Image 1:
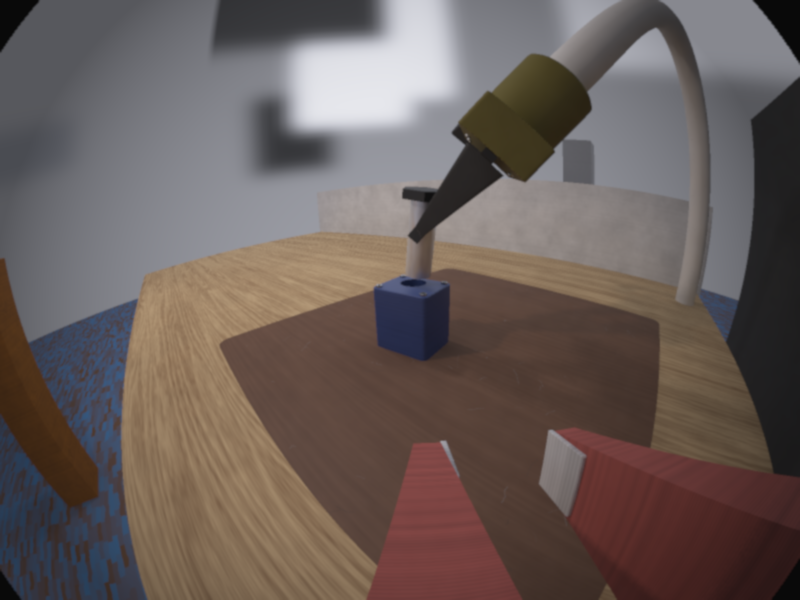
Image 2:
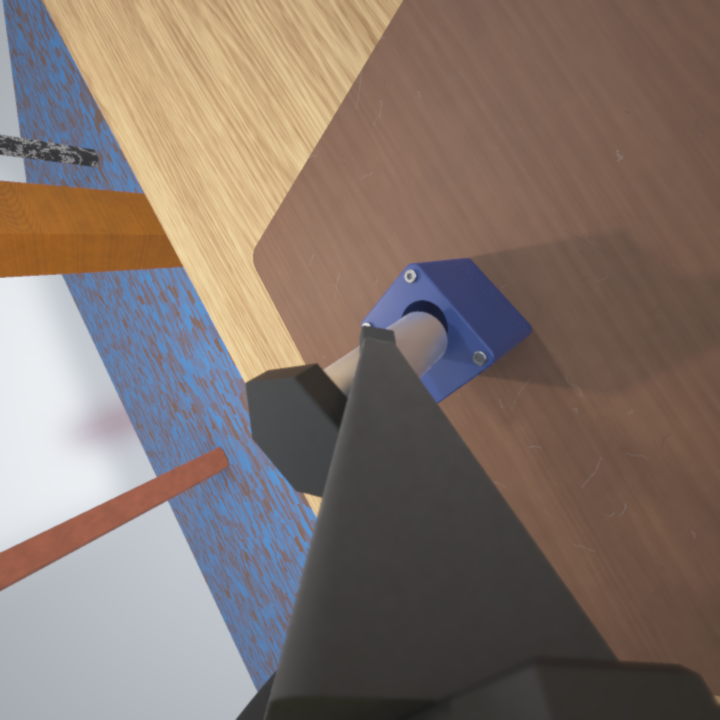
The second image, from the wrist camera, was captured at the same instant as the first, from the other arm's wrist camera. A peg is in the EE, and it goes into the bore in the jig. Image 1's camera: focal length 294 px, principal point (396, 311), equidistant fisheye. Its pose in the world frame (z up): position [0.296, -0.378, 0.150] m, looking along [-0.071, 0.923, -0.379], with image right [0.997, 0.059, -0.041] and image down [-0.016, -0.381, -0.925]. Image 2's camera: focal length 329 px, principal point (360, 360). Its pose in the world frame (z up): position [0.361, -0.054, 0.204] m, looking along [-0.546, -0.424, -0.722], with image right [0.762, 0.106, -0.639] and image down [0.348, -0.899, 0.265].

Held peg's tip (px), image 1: (418, 274)
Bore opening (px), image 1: (413, 282)
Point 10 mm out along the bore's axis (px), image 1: (413, 272)
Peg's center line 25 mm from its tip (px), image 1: (420, 249)
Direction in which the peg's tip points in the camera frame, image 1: [-0.06, 0.87, 0.49]
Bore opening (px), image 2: (423, 326)
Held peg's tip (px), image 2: (421, 338)
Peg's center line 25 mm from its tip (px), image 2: (394, 360)
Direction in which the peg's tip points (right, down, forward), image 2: [0.56, -0.40, 0.72]
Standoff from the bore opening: 9.3 mm
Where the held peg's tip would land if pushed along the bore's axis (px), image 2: (431, 333)
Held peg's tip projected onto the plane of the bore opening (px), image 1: (418, 283)

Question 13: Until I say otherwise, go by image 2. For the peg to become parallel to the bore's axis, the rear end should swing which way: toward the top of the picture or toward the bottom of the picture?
Up

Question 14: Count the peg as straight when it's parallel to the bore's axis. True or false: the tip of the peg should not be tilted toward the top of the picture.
True

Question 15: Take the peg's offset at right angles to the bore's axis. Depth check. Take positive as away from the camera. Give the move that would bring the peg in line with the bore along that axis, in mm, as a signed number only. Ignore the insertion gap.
+2.6

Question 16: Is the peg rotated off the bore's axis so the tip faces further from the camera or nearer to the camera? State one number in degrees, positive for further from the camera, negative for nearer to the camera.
1

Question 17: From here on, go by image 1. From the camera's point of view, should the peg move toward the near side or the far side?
Toward the far side.

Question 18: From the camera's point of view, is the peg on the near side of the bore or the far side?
The near side.

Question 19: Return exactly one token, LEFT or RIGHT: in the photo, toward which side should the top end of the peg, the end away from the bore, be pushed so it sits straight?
LEFT

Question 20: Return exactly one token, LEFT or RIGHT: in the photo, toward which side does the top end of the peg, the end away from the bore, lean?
RIGHT
